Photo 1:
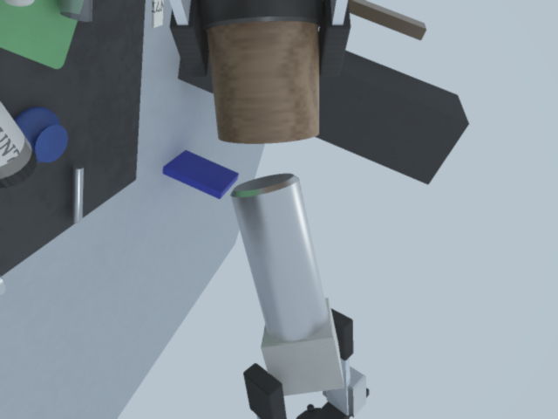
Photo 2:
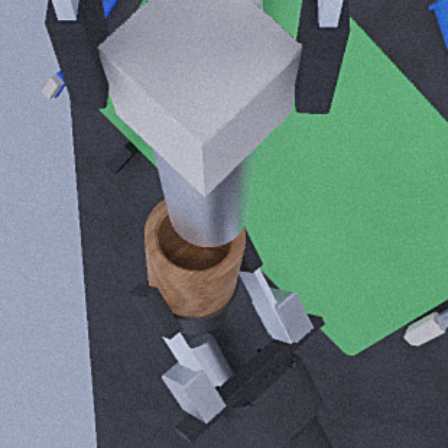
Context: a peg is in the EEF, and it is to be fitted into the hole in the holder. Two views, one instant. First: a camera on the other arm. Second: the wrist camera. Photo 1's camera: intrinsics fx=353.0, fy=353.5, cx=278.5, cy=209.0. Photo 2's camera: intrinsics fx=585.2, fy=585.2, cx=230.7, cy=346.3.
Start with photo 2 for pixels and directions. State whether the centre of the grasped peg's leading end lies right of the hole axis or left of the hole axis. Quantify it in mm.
4.6 mm right
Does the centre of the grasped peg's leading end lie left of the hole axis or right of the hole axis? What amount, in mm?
4.6 mm right
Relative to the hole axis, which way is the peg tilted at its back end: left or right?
Left
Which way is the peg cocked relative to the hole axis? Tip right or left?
Right
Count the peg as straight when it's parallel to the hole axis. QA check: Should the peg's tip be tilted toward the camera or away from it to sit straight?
The tip should be tilted 11° toward the camera.
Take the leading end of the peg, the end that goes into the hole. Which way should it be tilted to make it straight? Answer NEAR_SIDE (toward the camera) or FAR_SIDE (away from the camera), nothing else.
NEAR_SIDE
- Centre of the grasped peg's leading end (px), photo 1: [263, 181]
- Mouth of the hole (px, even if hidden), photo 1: [268, 134]
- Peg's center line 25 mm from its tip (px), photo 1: [276, 233]
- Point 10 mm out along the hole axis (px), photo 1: [269, 157]
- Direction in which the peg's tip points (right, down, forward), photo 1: [-0.22, -0.94, -0.26]
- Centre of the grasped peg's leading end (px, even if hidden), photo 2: [208, 210]
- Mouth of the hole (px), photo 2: [195, 235]
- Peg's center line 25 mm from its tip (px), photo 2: [207, 184]
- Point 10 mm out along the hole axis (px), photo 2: [196, 222]
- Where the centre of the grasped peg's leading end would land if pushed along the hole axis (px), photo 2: [206, 235]
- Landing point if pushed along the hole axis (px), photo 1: [260, 136]
